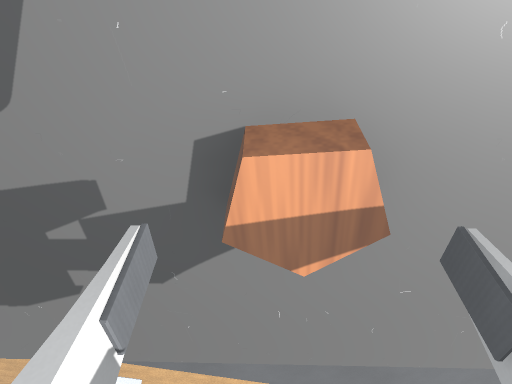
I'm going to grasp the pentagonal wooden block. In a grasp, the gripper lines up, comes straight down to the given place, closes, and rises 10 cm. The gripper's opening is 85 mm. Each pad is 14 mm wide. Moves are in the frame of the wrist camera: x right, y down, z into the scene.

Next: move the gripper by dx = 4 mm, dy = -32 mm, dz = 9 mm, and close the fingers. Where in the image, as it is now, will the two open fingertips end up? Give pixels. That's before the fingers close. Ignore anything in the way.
[176, 137] and [443, 138]

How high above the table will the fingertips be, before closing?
6 mm

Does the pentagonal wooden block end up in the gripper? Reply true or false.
true
